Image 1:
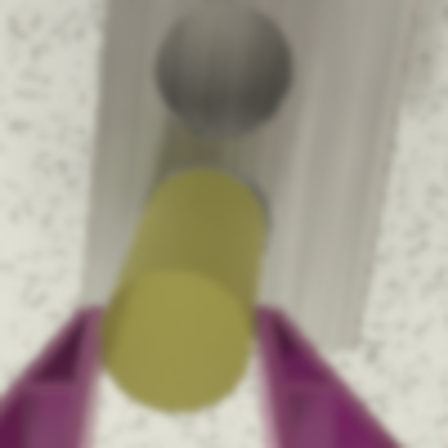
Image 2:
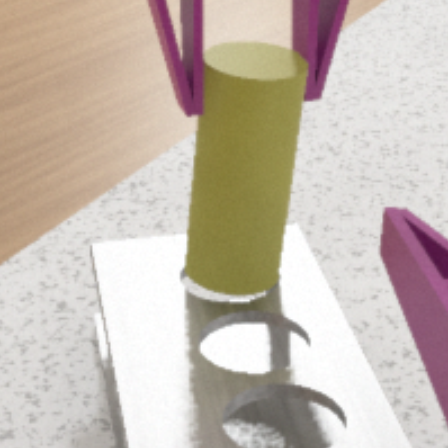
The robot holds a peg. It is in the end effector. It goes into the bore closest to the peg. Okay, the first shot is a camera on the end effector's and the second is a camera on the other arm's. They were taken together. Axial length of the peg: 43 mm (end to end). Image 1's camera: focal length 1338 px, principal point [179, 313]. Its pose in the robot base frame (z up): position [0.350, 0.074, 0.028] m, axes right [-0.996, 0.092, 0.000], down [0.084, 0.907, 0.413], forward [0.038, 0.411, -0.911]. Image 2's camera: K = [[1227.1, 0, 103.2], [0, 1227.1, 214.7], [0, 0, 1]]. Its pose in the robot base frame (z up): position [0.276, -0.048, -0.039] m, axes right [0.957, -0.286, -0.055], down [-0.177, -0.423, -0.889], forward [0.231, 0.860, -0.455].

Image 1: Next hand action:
Swing the peg's back end 5.4 deg to the right and 2.7 deg further from the camera, pivoting on its tip. Then guide it straight in.
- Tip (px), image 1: [203, 228]
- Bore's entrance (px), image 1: [206, 226]
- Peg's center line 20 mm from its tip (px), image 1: [191, 275]
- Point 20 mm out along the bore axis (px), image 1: [208, 278]
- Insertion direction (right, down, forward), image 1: [0.00, -0.41, 0.91]
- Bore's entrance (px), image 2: [229, 275]
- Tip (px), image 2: [231, 270]
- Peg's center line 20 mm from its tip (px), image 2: [242, 178]
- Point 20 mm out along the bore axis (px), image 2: [228, 182]
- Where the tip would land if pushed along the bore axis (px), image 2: [231, 275]
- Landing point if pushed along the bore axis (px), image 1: [203, 226]
